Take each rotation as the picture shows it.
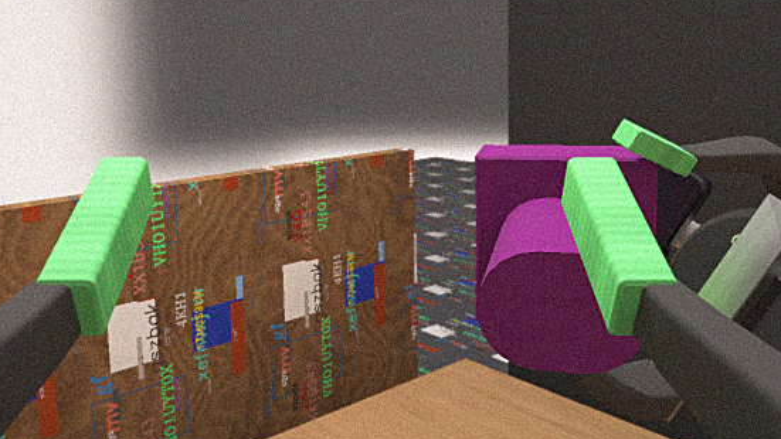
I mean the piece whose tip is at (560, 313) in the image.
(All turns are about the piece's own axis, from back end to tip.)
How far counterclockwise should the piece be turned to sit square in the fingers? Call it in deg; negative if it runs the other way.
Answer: -30
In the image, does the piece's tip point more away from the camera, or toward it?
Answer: toward
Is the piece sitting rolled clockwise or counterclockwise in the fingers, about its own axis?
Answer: counterclockwise
